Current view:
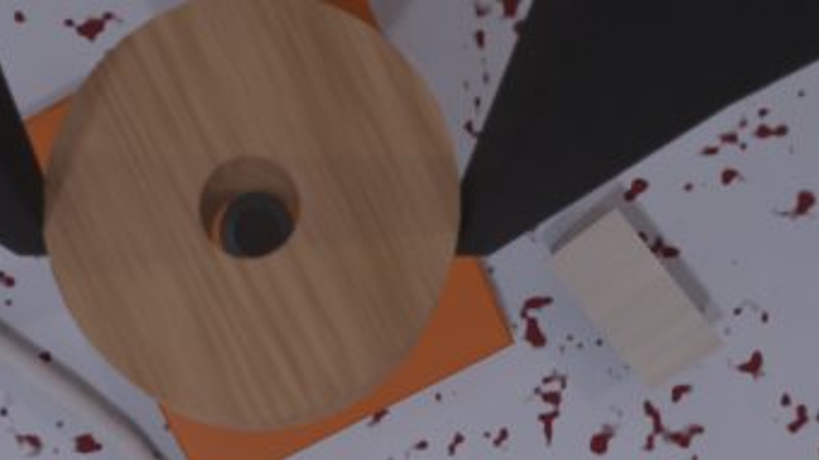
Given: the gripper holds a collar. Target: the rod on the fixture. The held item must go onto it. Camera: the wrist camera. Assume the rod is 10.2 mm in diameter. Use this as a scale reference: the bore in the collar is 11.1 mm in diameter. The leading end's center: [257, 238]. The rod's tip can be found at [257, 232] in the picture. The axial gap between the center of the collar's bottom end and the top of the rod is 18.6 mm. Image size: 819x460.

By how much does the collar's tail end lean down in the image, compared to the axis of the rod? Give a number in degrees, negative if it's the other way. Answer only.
-16
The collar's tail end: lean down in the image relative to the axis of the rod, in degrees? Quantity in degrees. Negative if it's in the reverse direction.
-16
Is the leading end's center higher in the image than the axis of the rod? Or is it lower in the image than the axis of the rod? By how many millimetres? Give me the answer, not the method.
higher, 0.1 mm
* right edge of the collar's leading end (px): [450, 234]
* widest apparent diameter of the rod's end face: 49 px
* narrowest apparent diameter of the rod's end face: 46 px
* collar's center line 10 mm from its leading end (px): [251, 215]
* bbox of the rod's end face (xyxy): [233, 207, 280, 256]
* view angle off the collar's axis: 14°
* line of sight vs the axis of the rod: 2°
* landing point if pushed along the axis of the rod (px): [257, 231]
